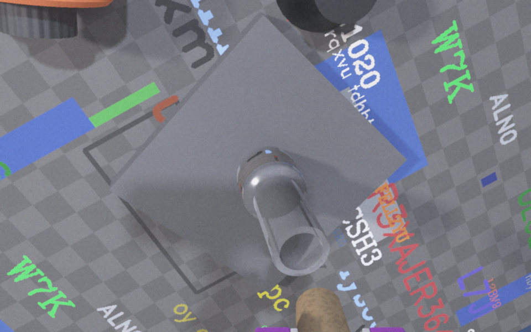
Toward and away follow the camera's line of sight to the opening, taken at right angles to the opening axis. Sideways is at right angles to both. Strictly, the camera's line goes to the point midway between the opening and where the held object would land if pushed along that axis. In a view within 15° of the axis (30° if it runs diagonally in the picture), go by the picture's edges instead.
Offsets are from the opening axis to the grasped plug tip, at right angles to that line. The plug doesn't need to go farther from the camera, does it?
Yes, it does.
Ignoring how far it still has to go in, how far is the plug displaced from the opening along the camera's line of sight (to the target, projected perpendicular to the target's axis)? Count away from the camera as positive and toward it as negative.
-3 mm
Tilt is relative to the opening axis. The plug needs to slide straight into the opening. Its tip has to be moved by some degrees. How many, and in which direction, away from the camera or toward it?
9.7 degrees, toward the camera.
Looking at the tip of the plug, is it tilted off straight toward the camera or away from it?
Away
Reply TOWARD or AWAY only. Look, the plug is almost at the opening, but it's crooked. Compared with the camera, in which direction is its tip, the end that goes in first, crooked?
AWAY
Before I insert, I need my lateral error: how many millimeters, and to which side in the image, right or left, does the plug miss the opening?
2 mm, left
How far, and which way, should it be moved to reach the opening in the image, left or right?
2 mm right
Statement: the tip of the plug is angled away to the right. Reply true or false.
true
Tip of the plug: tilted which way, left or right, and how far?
8.0° to the right
